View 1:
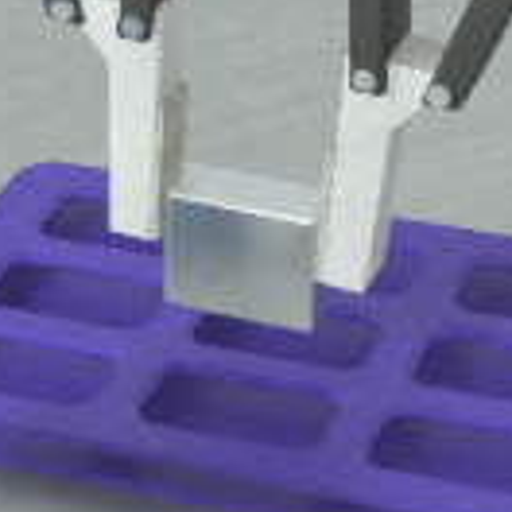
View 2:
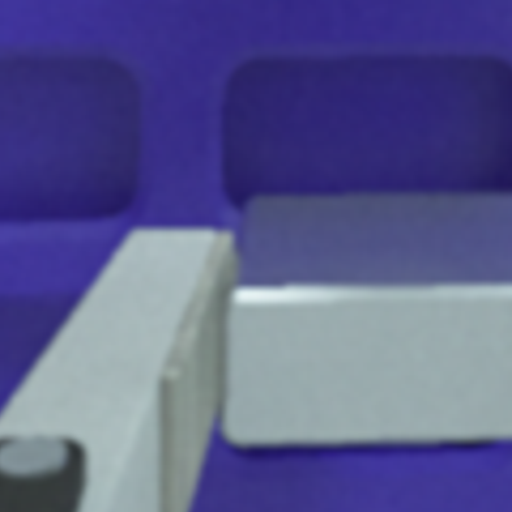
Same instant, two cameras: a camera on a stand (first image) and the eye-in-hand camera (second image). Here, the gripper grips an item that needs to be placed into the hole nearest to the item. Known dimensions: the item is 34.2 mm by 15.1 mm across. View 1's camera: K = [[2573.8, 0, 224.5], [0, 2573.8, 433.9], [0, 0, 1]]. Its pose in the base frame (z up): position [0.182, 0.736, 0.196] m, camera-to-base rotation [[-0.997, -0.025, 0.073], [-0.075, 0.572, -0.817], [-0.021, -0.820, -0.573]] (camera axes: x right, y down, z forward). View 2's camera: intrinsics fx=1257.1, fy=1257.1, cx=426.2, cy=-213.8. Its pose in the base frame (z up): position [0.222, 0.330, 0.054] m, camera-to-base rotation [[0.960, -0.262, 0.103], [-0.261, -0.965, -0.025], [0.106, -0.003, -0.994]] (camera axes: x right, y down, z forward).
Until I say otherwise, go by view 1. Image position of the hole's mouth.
(237, 404)

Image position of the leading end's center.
(247, 302)

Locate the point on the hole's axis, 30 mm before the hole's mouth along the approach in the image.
(235, 285)

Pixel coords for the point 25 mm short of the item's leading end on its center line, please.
(251, 198)

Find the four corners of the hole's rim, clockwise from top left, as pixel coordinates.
(167, 361), (343, 394), (311, 449), (131, 414)

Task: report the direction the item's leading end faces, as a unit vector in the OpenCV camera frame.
[-0.03, 0.83, 0.56]

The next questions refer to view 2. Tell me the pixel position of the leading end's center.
(389, 256)

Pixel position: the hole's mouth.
(375, 138)

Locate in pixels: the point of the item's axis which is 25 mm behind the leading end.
(398, 359)

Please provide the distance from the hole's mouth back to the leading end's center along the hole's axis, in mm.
20.9 mm

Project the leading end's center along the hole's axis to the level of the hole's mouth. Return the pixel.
(377, 198)

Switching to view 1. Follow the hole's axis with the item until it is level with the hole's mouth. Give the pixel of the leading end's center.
(248, 384)

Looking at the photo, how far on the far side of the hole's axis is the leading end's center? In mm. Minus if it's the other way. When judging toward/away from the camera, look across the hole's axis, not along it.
7.6

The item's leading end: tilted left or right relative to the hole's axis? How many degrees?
left, 3°

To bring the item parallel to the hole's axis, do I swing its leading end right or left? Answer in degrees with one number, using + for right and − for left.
3
